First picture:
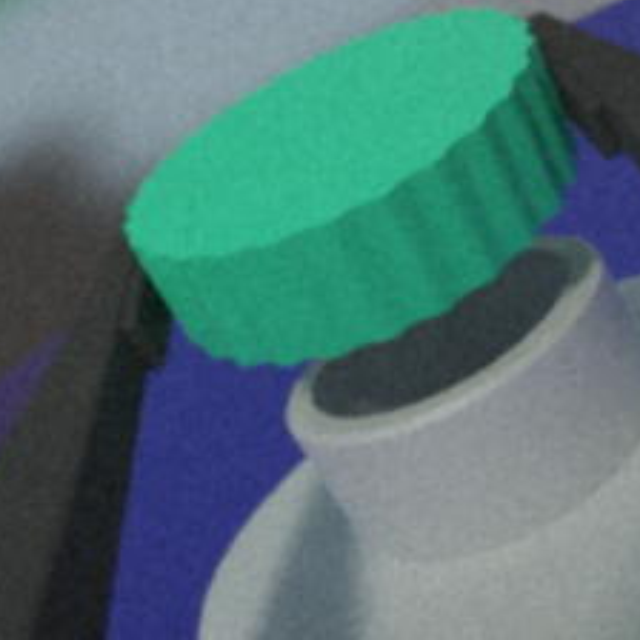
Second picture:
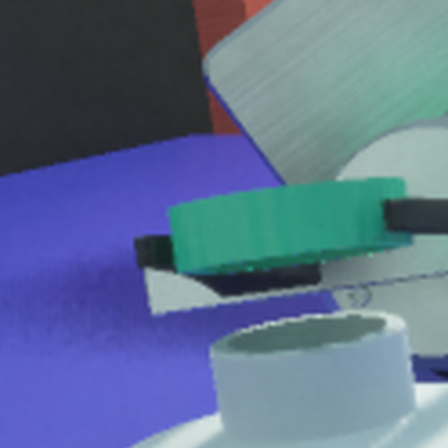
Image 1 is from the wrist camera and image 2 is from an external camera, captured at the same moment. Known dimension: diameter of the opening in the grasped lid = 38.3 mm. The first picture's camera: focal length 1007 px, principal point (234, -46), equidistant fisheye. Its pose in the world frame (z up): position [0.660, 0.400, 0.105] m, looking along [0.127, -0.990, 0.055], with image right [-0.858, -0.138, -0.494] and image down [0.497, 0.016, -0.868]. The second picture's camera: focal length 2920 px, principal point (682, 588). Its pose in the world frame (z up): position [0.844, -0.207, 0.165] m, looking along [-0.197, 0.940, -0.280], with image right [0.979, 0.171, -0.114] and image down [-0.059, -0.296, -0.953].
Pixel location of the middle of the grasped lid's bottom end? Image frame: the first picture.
(374, 219)
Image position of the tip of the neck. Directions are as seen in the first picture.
(437, 329)
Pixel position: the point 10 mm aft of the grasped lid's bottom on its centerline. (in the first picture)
(330, 137)
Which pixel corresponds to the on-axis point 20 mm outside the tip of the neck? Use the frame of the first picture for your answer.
(344, 166)
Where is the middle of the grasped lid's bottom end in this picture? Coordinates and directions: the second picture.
(296, 259)
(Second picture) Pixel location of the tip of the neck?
(307, 333)
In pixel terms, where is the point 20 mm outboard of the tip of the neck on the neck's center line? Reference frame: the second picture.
(290, 225)
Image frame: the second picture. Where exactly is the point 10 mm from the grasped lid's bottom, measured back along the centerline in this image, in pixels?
(288, 204)
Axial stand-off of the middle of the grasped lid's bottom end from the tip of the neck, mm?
13.8 mm
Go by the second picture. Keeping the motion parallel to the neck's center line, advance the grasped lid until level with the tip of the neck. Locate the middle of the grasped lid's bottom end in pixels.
(307, 332)
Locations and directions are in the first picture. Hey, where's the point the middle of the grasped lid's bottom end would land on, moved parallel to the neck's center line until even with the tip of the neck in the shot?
(437, 330)
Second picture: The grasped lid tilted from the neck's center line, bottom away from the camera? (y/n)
no
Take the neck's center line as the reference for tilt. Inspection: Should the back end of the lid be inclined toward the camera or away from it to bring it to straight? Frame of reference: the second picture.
The back end should be inclined 11.7° toward the camera.
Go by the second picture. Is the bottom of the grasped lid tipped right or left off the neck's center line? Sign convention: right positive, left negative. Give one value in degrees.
-0.5
